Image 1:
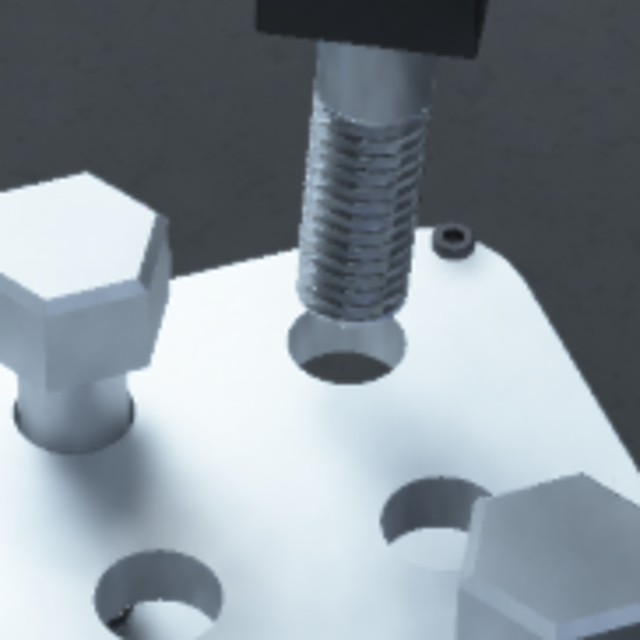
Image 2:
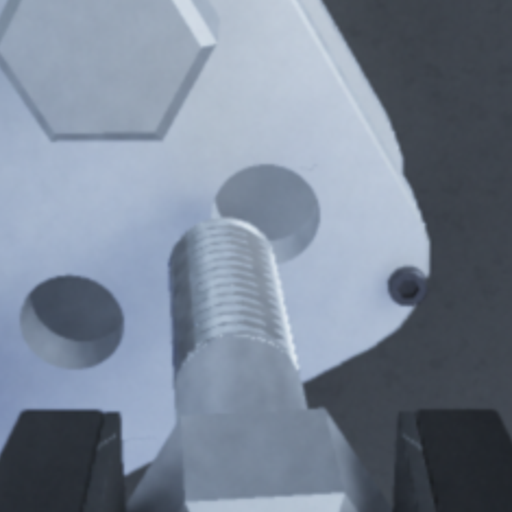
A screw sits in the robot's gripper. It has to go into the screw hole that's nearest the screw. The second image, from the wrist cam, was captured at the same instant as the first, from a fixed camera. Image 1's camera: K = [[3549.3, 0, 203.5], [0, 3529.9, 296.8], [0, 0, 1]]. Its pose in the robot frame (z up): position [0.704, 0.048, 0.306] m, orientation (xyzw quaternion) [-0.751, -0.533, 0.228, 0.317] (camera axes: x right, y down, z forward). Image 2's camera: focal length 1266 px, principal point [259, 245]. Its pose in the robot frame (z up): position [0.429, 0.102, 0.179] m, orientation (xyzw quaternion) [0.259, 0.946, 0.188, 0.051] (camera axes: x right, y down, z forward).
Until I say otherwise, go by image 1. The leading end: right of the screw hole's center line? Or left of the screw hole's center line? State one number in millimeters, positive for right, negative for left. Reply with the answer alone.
+0.3
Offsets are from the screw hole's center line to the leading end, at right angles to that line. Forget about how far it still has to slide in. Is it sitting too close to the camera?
Yes
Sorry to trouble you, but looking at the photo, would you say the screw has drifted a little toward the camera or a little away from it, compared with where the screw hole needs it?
toward
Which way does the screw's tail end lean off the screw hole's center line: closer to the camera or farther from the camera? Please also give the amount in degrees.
4 degrees farther
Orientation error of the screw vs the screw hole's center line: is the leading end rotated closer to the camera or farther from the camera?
closer
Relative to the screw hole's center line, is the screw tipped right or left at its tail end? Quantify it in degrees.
3 degrees right
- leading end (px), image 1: [351, 293]
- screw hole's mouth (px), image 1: [346, 342]
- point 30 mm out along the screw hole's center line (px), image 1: [353, 132]
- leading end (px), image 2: [221, 264]
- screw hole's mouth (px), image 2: [266, 215]
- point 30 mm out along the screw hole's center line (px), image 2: [267, 328]
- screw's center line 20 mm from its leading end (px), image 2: [233, 356]
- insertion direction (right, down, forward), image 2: [0.00, -0.38, 0.92]
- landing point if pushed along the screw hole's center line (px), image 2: [224, 223]
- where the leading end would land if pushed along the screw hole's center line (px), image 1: [348, 375]
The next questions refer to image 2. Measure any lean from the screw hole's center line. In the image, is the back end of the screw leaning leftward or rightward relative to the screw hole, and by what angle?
Rightward, 5°
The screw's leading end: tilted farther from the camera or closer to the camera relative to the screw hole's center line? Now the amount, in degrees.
3 degrees closer
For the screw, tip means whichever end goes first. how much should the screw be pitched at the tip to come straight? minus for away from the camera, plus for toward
-3°
